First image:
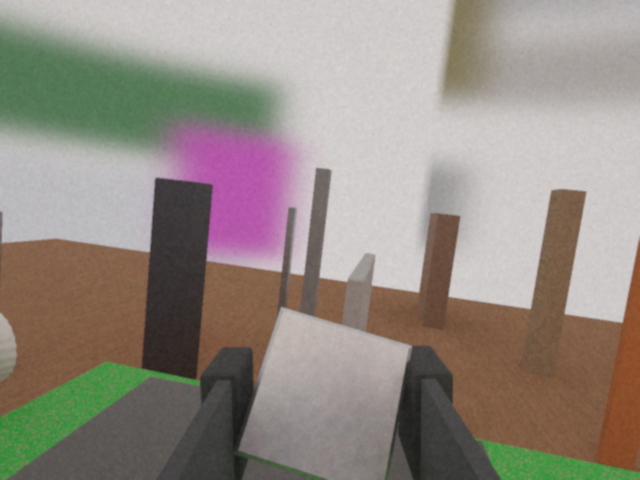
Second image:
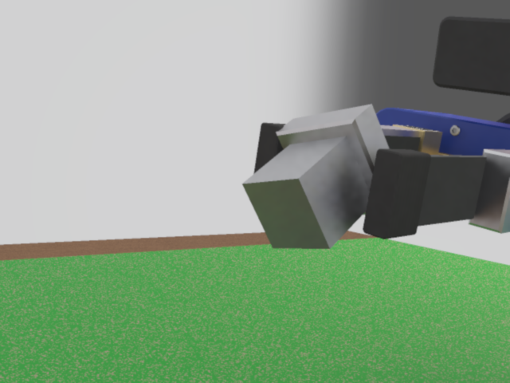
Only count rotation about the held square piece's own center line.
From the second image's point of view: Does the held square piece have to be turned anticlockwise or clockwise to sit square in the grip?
Clockwise

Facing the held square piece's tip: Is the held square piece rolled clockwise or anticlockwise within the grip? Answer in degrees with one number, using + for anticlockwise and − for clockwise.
16.2

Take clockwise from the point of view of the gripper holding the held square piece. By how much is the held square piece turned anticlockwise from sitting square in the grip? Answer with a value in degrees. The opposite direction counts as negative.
-16.2

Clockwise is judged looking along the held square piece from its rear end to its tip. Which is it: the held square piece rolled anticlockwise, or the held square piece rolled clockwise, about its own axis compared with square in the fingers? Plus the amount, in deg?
16.2° clockwise
